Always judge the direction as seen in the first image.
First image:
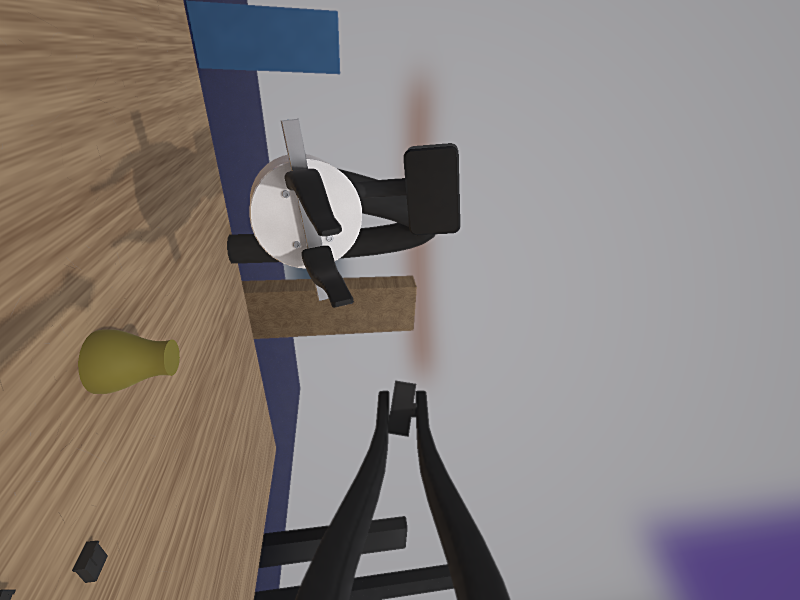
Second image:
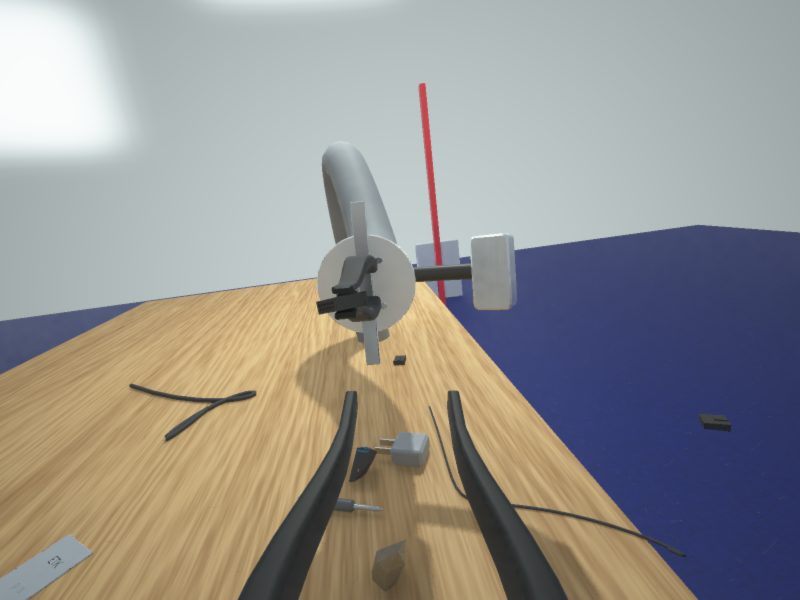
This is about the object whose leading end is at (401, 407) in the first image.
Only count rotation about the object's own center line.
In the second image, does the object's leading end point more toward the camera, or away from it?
toward

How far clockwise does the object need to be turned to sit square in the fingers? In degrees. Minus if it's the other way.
-9
